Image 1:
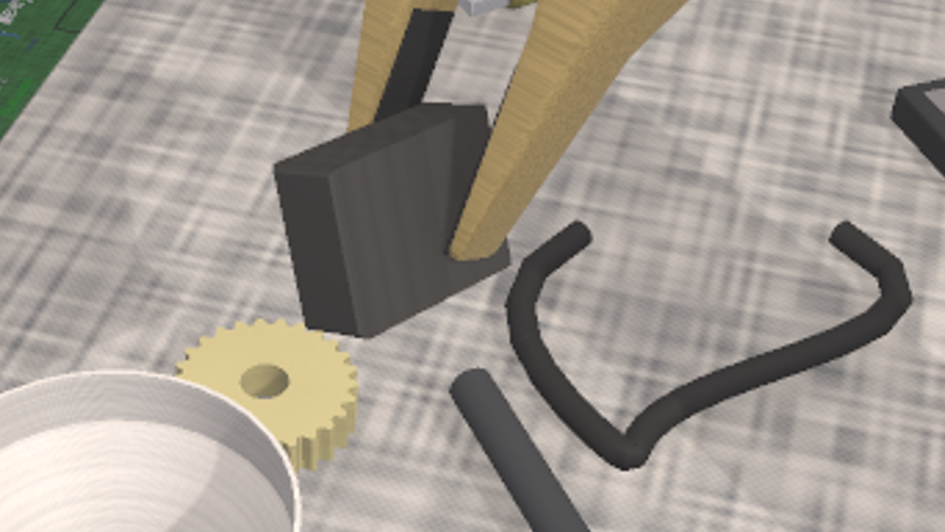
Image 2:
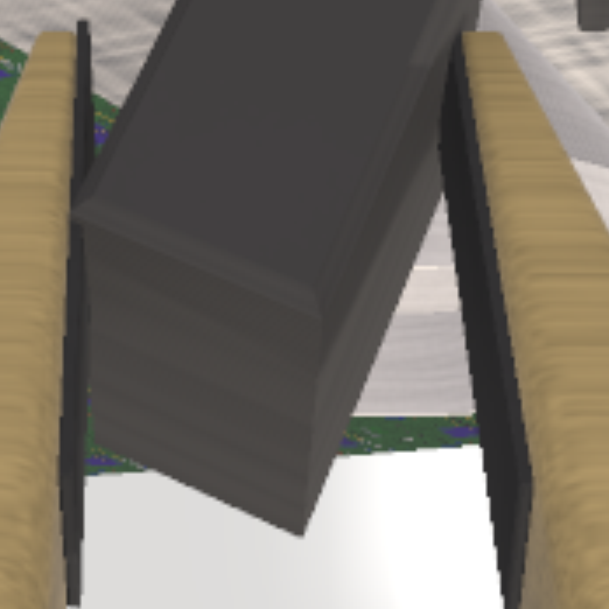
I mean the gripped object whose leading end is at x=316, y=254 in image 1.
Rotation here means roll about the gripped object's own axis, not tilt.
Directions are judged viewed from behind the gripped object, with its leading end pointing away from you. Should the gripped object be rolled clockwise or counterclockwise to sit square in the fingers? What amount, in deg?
counterclockwise, 24 degrees
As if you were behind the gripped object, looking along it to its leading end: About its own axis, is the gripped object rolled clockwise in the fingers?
yes
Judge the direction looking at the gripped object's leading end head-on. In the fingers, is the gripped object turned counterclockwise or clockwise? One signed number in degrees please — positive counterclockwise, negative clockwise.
24
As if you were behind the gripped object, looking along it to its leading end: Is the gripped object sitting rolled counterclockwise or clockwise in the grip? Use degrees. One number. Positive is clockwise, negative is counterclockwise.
24
